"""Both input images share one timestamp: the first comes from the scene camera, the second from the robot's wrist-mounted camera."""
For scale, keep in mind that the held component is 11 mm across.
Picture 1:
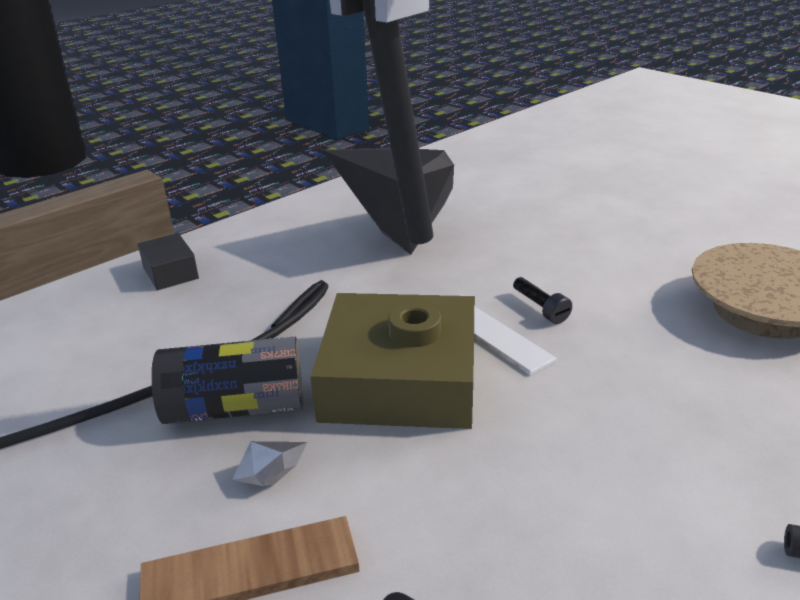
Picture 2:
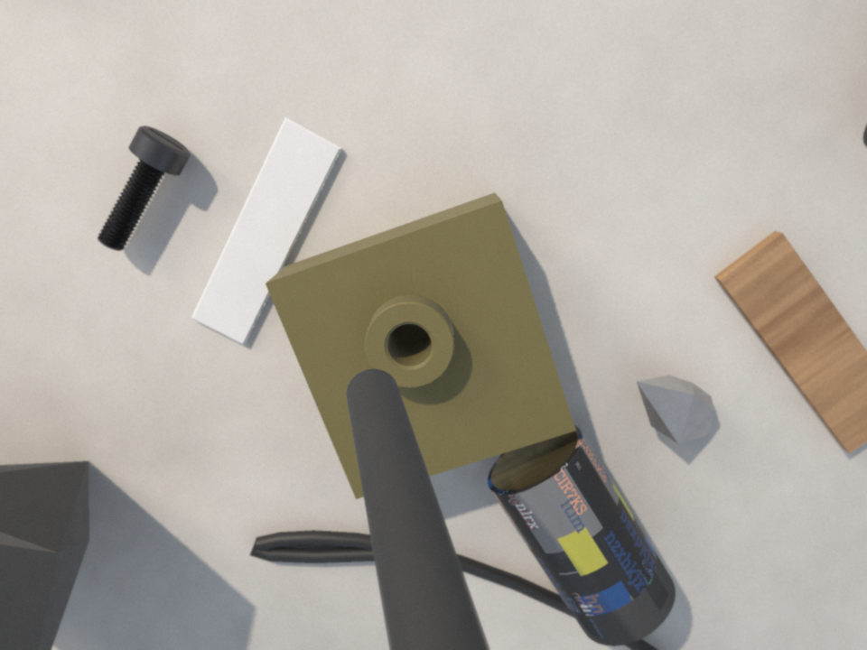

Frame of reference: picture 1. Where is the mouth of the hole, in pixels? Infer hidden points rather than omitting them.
[414, 315]
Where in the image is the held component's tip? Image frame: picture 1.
[420, 236]
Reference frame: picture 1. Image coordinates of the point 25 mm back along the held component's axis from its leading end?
[412, 187]
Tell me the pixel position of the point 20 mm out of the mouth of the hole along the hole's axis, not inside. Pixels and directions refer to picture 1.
[413, 277]
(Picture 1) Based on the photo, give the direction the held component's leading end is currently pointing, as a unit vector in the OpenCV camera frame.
[0.16, 0.74, 0.65]
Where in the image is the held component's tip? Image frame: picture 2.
[372, 393]
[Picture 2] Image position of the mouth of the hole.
[409, 346]
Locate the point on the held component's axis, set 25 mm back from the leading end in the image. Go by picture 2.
[387, 449]
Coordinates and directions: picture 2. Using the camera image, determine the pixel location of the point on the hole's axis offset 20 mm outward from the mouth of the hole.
[405, 371]
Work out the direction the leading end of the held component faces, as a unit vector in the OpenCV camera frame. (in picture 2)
[-0.19, -0.31, 0.93]
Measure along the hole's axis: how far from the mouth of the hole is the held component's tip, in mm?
37.5 mm
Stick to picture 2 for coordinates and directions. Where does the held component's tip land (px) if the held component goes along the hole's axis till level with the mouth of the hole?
[386, 341]
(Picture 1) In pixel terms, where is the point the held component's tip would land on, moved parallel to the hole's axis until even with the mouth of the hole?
[422, 309]
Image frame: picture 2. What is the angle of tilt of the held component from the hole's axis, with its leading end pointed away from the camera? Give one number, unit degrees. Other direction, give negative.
-0.7
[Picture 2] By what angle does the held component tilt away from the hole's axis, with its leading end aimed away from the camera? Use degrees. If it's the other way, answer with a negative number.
-0.7
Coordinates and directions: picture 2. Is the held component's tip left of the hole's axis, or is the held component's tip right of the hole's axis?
left
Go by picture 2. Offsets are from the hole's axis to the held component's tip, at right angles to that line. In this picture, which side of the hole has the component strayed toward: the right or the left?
It has strayed toward the left.
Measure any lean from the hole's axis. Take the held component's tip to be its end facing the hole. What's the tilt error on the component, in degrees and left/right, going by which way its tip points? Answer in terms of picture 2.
11.8° left
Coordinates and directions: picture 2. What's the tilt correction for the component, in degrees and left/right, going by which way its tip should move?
11.8° right
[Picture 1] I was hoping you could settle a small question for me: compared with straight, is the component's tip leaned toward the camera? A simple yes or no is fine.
No
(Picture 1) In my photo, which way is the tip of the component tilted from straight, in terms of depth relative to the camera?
Away from the camera
